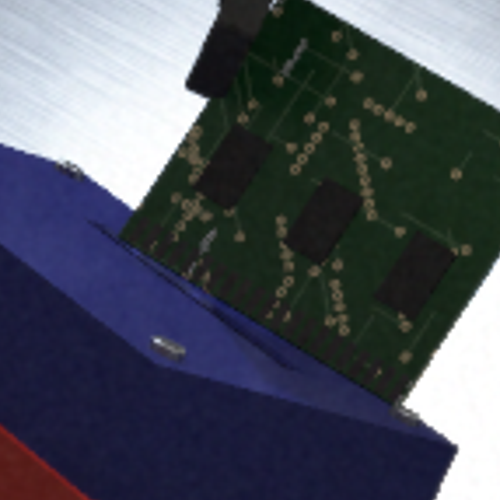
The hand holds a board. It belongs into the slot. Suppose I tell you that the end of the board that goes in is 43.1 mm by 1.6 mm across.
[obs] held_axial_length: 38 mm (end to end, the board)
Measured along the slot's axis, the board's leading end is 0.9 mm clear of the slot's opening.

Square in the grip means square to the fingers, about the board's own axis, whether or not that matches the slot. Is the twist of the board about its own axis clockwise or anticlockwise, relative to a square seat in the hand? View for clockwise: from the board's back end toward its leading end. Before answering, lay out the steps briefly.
Across its leading end, its midline runs from (120, 239) to (396, 408)
Square in the fingers, that would run from (110, 226) to (401, 418)
So it's rolled about 24° clockwise
Answer: Clockwise

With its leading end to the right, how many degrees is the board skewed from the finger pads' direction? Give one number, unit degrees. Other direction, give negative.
-9

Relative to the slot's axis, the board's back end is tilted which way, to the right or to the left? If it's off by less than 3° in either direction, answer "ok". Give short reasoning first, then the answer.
Leading end at (256, 323)
30 mm back along its center line: (390, 120)
If it were straight, that would be at (361, 103)
The difference has a component of 34.2 px to the right
At about 8.19 px/mm, that's 34.2 / 8.19 = 4.2 mm
Its back end leans asin(4.2 / 30) = 8° that way, so its leading end points to the left
Answer: Right

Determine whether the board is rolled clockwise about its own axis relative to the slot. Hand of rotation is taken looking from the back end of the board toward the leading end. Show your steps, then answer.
Across its leading end, its midline runs from (120, 239) to (396, 408)
Matched to the slot, that would run from (154, 268) to (364, 381)
So it's rolled about 25° anticlockwise
Answer: No

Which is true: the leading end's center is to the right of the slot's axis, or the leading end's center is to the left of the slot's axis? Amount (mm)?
Right, 8.5 mm

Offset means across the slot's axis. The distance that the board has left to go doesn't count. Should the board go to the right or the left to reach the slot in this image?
The left

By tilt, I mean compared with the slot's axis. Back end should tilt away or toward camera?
toward

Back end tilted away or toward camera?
away
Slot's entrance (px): (193, 294)
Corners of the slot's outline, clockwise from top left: (90, 221), (106, 226), (301, 371), (285, 367)
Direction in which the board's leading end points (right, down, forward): [-0.54, 0.83, -0.14]
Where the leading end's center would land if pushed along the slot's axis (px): (253, 329)
